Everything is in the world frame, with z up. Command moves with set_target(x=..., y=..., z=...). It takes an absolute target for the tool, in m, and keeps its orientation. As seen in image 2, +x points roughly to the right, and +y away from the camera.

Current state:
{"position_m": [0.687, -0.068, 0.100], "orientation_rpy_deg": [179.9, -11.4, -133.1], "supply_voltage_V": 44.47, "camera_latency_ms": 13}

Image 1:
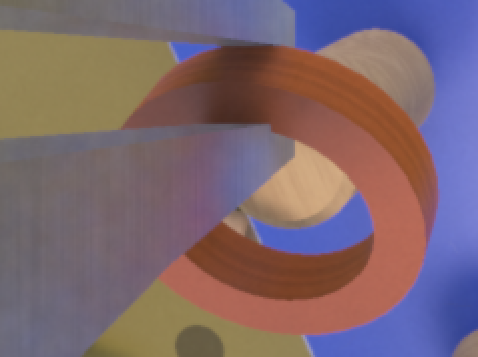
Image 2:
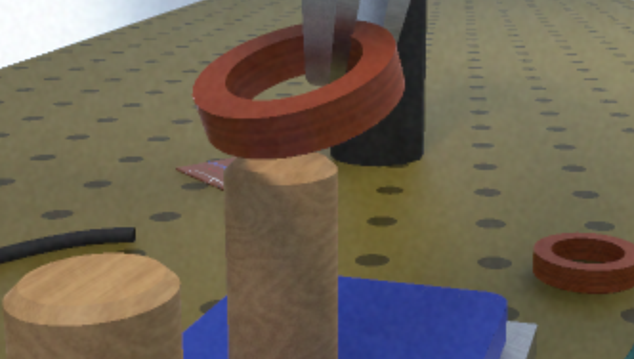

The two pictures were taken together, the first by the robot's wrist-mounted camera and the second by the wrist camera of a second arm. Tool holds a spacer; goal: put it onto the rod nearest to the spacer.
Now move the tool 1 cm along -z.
set_target(x=0.687, y=-0.068, z=0.090)
